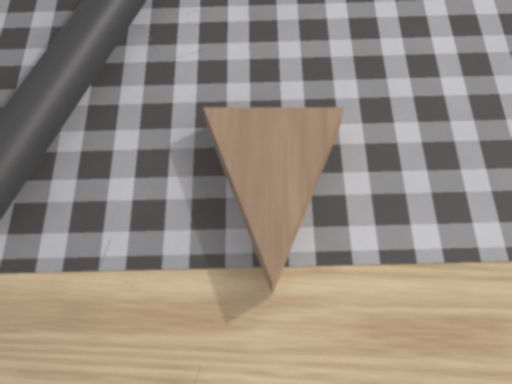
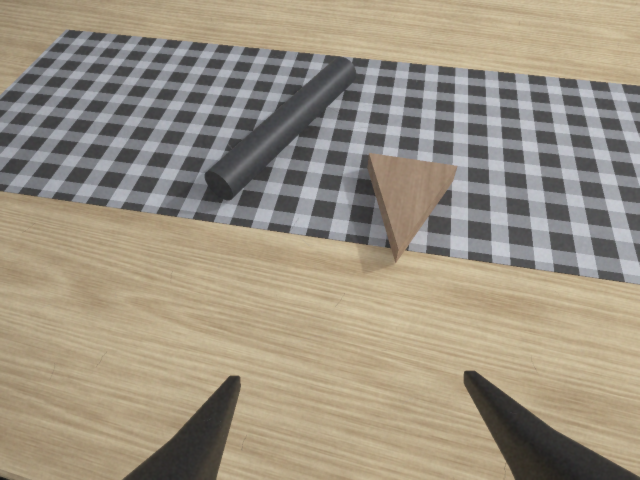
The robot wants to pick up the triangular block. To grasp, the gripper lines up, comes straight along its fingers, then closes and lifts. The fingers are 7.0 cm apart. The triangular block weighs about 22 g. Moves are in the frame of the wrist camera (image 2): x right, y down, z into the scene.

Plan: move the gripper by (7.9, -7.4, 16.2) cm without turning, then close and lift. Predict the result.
A finger hits the triangular block on the way in.
